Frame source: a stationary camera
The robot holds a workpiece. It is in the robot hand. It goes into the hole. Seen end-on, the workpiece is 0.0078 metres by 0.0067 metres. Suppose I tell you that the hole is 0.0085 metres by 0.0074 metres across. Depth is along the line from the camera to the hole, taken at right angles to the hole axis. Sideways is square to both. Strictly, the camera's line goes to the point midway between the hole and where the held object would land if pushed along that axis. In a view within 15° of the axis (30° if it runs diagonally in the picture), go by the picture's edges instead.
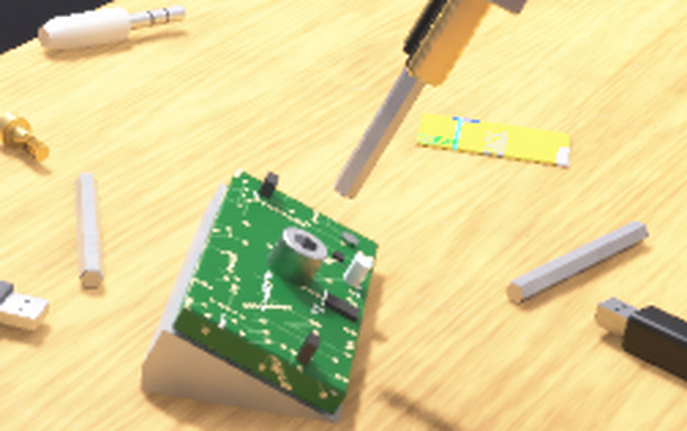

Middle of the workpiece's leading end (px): [343, 192]
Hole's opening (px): [305, 242]
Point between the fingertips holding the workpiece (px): [420, 66]
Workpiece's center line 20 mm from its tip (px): [378, 136]
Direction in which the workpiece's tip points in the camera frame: [-0.40, 0.77, 0.49]
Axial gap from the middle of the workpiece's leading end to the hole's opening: 0.020 m
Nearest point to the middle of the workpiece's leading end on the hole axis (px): [338, 189]
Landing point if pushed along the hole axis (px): [310, 245]
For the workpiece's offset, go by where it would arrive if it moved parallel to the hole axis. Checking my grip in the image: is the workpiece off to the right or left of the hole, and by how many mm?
Right, 2 mm
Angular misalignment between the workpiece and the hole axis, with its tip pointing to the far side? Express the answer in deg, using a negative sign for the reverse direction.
0
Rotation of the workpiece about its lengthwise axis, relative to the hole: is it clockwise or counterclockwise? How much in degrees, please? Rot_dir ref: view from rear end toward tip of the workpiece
Unclear from this view: probably between 21° clockwise and 25° counterclockwise. I'd look again from closer, or from another side.
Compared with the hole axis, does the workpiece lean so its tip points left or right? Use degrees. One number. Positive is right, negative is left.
0
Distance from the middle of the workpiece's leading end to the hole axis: 0.002 m
